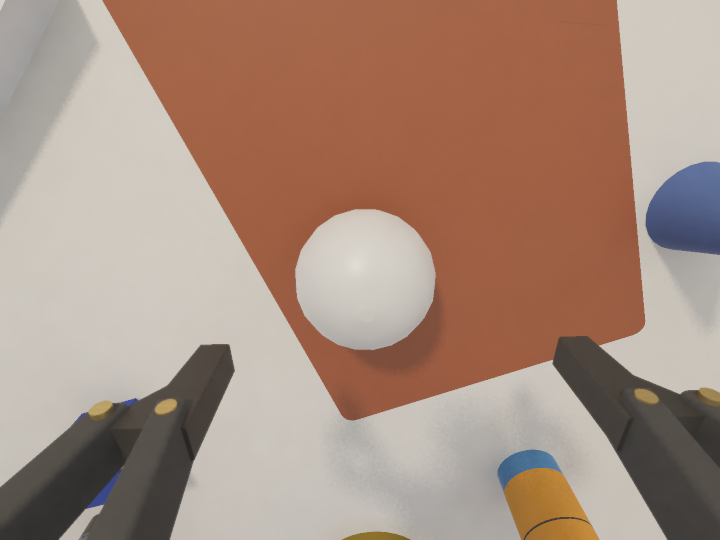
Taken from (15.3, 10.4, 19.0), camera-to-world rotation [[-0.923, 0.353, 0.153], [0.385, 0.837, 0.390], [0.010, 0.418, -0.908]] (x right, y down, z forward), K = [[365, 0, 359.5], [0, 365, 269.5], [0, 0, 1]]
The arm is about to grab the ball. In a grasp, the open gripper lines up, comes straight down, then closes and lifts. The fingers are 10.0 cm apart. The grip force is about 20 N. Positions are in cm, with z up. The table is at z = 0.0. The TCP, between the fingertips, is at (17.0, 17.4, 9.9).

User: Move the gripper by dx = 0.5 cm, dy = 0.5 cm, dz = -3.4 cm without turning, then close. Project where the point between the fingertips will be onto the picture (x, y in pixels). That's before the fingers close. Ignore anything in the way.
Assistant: (377, 313)

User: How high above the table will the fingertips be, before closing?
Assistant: 6.4 cm

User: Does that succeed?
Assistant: No.

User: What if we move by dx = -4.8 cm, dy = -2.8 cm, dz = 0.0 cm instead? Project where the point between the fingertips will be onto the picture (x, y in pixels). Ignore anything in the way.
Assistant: (528, 216)

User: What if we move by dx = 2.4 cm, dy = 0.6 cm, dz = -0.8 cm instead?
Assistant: (334, 375)

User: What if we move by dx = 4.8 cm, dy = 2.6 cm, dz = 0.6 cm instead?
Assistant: (290, 466)

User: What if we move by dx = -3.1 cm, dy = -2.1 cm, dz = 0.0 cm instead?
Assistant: (473, 261)

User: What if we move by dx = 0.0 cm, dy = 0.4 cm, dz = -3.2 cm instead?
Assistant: (389, 310)

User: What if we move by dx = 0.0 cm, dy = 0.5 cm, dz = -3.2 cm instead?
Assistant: (391, 313)

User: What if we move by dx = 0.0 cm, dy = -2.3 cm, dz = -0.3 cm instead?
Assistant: (365, 289)

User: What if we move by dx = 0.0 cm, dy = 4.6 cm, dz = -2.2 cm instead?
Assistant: (427, 404)
